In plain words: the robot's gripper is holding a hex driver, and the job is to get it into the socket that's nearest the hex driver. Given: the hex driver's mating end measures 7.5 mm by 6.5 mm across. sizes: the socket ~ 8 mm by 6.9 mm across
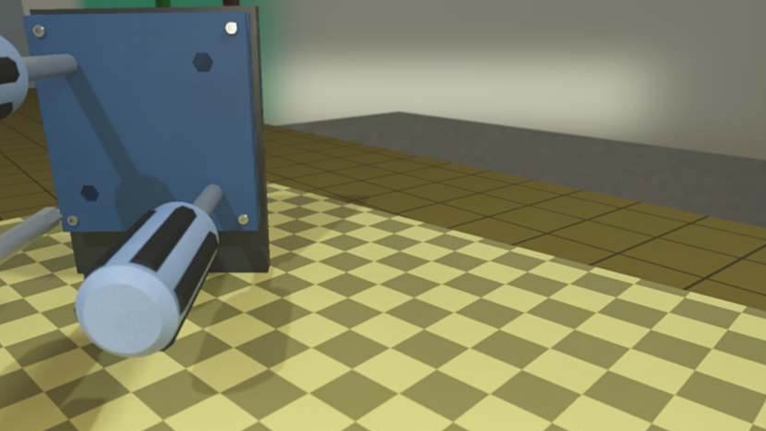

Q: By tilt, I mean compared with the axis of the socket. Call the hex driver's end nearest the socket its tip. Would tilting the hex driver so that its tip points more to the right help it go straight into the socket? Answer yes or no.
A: no
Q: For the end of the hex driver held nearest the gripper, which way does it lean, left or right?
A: left
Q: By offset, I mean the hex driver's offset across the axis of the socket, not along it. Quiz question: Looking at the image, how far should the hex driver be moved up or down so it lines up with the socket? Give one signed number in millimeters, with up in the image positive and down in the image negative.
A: +1 mm
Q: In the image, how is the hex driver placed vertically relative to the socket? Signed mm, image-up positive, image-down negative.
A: -1 mm
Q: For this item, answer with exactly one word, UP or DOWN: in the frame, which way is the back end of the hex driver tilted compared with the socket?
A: DOWN
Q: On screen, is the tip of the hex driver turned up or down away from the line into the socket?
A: up
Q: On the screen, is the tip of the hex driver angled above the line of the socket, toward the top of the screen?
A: Yes
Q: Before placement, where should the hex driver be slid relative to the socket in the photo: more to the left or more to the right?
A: It should be slid more to the right.
